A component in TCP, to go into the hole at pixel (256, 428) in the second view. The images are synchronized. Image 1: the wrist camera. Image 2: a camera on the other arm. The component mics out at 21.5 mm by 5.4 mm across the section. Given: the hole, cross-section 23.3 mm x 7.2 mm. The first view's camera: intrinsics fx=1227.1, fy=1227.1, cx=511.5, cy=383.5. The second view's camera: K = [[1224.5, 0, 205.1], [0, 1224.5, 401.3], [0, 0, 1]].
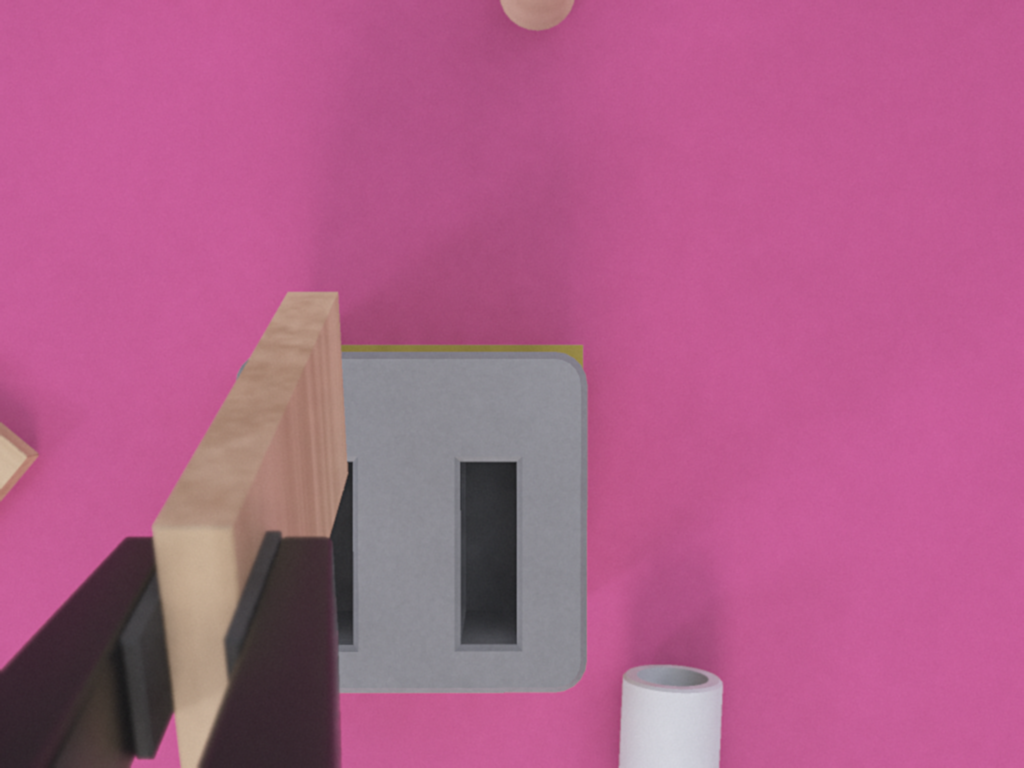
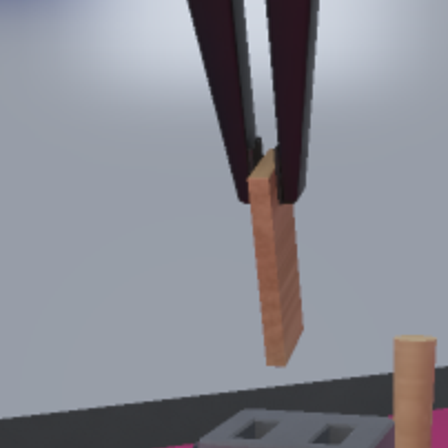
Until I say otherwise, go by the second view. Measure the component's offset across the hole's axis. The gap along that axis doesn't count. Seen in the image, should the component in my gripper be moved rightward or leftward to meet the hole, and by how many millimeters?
Leftward, 7.8 mm

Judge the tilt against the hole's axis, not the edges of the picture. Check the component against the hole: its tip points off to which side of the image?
Right

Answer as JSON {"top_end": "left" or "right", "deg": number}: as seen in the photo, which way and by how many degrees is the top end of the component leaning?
{"top_end": "left", "deg": 5}

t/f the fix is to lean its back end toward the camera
false

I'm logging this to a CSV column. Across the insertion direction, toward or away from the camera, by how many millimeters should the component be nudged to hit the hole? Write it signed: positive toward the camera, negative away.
20.5
